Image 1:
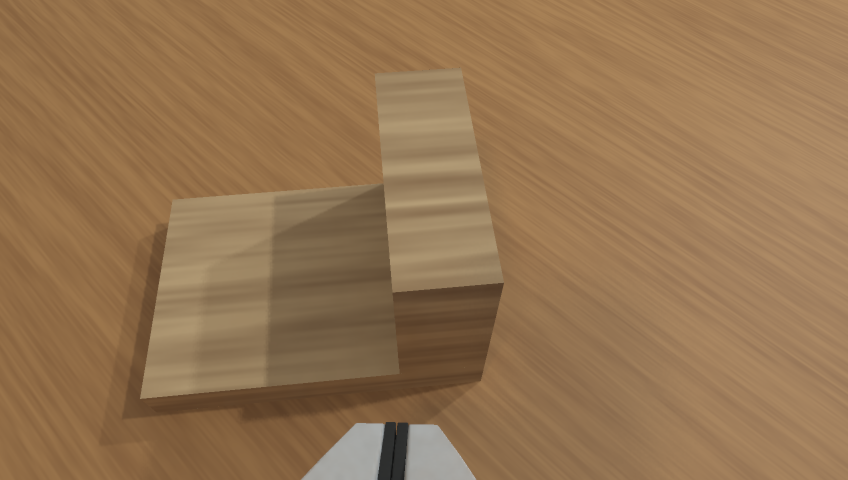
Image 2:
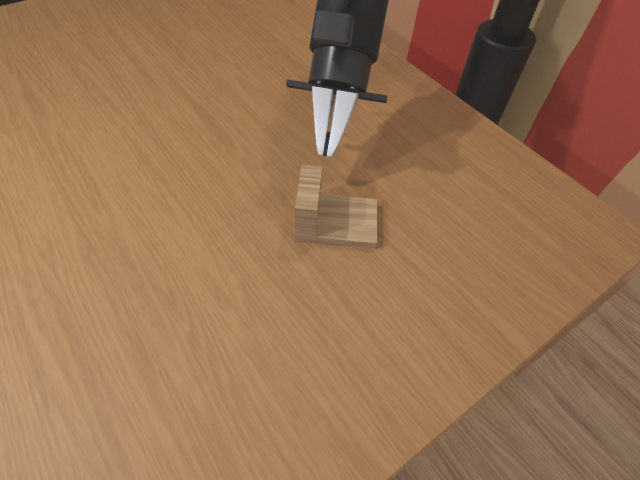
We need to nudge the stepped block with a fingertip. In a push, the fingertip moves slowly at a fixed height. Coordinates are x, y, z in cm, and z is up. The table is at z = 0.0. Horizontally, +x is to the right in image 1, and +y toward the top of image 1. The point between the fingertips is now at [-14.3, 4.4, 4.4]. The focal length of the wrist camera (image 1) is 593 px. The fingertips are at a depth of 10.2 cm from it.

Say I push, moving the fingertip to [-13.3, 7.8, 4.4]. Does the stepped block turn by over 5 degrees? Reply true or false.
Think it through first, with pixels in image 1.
The push goes from [396, 436] to [447, 268].
In image 1, it goes mostly up.
The center of mass is at [369, 255]. Projected to the push's height, it's at [361, 195].
The push's line passes right of the center of mass.
Pushing up, right of the center of mass, turns it counterclockwise.
Answer: true

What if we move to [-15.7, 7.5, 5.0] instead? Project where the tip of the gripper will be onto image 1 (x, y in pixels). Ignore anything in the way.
[324, 263]

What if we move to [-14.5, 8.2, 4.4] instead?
[390, 248]
